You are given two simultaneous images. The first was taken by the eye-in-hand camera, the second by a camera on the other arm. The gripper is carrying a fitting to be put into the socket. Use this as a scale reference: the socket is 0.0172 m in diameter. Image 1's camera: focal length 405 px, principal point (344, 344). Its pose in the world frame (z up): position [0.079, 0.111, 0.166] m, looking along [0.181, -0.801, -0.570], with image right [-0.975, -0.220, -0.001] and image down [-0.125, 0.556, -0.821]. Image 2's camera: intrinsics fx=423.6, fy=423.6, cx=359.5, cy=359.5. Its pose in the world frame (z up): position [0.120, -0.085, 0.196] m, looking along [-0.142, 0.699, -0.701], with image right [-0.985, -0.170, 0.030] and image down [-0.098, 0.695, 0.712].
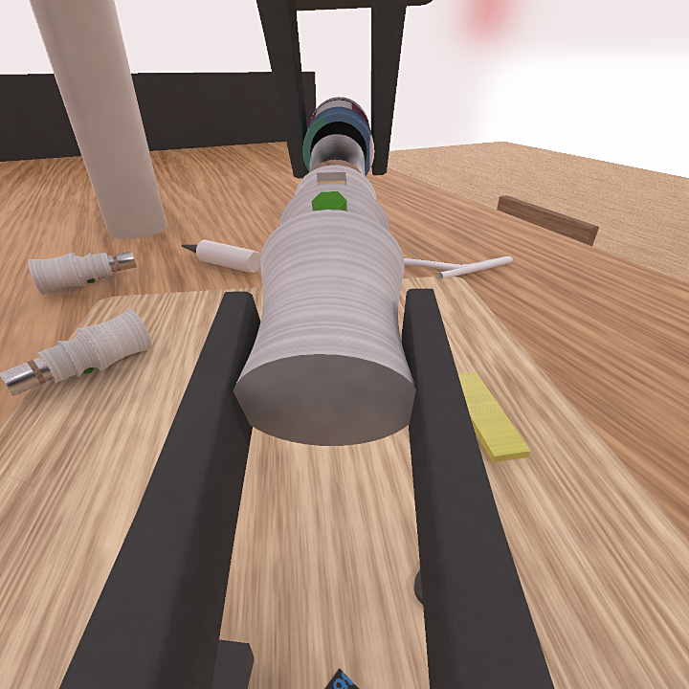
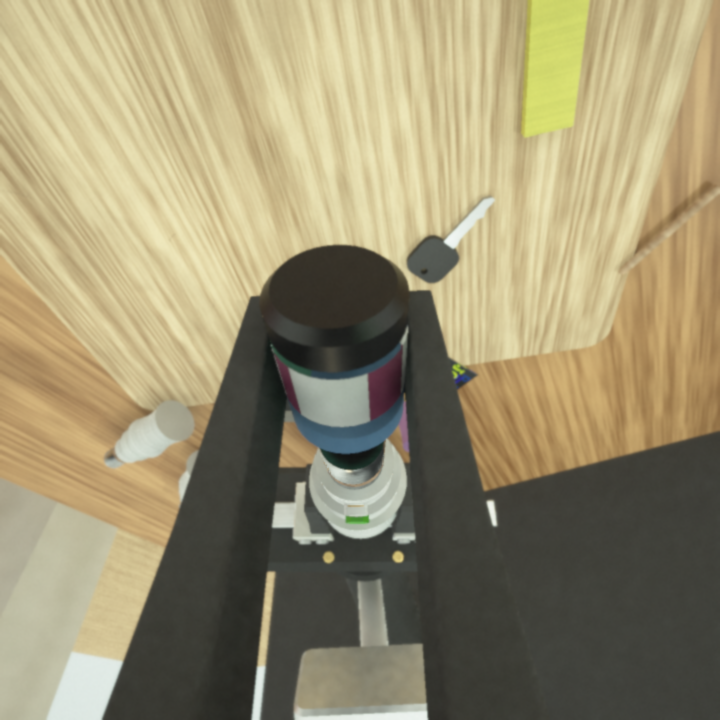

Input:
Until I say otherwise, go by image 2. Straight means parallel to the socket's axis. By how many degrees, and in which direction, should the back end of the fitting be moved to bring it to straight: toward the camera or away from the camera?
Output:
14°, toward the camera

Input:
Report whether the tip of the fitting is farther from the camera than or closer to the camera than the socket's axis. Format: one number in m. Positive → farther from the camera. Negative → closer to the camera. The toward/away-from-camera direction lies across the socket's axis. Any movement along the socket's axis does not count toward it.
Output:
-0.0008

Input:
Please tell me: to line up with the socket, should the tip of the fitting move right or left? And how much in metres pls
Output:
right, 0.0002 m

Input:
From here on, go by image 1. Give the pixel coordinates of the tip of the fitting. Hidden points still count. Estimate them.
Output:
(337, 160)

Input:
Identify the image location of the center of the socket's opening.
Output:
(338, 153)

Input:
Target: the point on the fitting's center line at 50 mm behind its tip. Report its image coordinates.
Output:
(331, 286)

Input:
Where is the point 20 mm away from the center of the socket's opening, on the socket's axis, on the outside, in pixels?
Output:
(337, 173)

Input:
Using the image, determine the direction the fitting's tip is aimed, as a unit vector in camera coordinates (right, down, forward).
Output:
[0.01, -0.80, 0.61]

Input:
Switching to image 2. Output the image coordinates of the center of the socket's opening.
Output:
(348, 404)

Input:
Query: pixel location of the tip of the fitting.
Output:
(351, 436)

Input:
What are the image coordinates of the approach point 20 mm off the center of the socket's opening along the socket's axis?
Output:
(354, 452)

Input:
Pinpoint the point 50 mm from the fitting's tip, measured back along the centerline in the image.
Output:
(358, 481)

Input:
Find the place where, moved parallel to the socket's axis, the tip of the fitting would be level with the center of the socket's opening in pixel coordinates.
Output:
(347, 408)

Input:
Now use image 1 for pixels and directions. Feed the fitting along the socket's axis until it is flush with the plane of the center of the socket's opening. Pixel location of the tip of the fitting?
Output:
(338, 150)
